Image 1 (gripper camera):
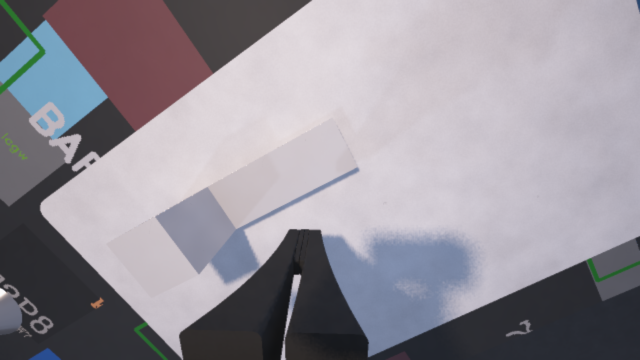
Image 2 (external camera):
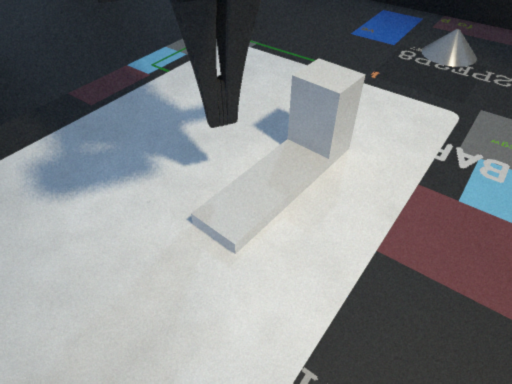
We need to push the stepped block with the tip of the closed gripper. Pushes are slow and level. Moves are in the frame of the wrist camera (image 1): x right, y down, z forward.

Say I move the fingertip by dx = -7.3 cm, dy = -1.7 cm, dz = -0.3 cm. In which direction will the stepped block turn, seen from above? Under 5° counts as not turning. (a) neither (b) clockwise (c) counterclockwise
c

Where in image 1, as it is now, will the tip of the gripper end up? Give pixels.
[163, 203]

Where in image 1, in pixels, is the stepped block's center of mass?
[220, 211]
